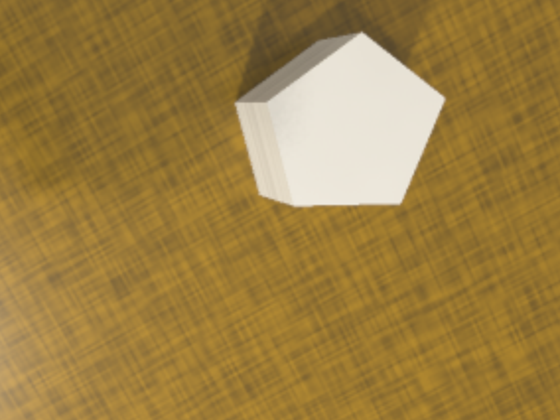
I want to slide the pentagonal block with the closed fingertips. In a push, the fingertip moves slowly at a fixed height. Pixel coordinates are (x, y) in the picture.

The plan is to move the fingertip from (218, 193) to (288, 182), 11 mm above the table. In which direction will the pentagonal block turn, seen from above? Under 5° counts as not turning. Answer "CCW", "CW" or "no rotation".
CCW
